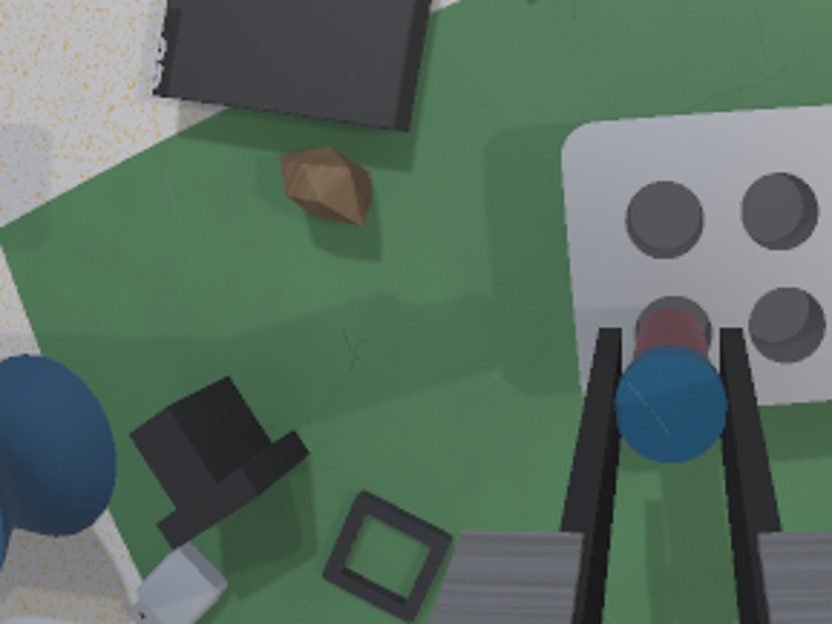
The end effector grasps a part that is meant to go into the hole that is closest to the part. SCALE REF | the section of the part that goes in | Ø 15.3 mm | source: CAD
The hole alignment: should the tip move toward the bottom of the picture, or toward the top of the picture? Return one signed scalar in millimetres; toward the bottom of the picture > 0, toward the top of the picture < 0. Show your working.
Tip at (670, 340), hole at (673, 334)
Gap along the axis ≈ 3.6 mm
Pushed straight in, it lands at (670, 338)
Its miss has a component of 3.8 px toward the bottom of the picture
Scale that way ≈ 4.33 px/mm
Offset = 3.8 / 4.33 = 0.9 mm
Answer: -0.9
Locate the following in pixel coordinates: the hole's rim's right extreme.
(712, 334)
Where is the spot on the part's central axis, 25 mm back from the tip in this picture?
(670, 361)
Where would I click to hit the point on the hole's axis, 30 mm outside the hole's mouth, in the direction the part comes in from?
(673, 358)
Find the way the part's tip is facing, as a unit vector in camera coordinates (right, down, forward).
[0.00, -0.11, 0.99]
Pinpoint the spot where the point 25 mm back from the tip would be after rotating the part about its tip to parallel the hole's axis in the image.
(670, 361)
